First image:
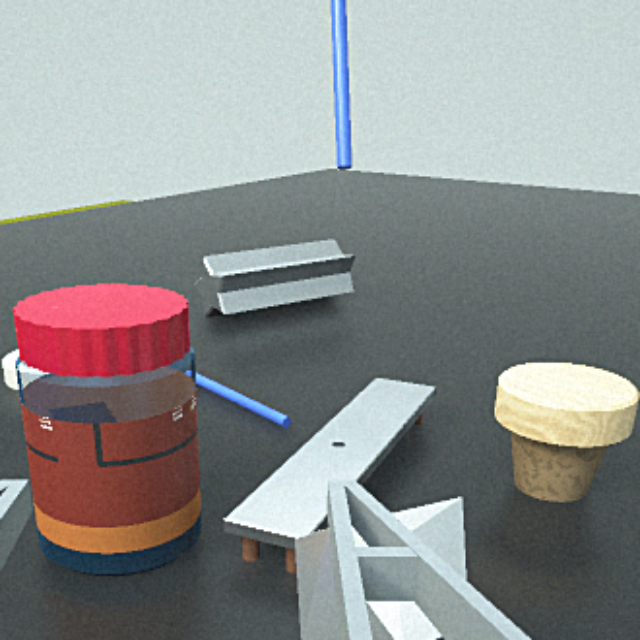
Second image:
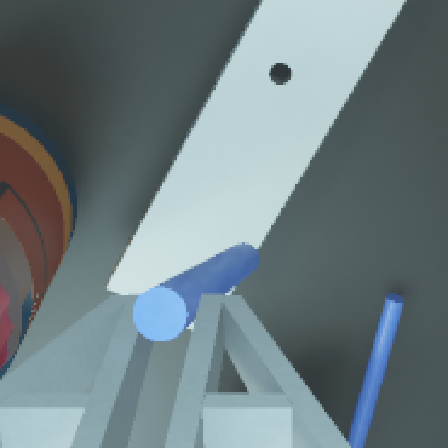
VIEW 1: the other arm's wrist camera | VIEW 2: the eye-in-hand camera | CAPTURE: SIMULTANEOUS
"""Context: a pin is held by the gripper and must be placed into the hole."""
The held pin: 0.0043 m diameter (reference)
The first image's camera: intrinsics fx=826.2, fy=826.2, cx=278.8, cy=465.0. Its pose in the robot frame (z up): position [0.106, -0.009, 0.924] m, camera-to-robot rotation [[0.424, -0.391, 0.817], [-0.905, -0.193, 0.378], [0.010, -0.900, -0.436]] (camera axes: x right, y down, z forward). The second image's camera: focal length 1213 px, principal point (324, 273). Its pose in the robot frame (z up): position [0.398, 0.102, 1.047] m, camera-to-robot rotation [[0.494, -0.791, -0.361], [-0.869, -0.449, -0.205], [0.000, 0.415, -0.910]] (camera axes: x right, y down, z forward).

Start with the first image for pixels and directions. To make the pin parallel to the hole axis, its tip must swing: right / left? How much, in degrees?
Left, 5°
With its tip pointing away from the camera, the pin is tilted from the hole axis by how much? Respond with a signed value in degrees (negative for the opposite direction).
-20
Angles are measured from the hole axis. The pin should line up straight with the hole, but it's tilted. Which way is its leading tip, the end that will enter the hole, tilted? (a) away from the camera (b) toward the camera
b
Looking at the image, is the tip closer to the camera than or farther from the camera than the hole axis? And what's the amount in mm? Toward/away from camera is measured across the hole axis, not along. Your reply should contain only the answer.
Closer, 2.2 mm
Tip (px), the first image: (344, 167)
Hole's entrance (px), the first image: (338, 444)
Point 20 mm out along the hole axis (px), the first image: (341, 387)
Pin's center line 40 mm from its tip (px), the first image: (339, 17)
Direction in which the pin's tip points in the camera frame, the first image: [0.05, 0.99, 0.10]
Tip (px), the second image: (243, 258)
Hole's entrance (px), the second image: (280, 74)
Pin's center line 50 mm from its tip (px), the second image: (192, 292)
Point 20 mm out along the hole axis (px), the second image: (276, 103)
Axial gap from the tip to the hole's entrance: 86.3 mm
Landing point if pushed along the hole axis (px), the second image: (269, 83)
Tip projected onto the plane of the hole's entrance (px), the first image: (332, 447)
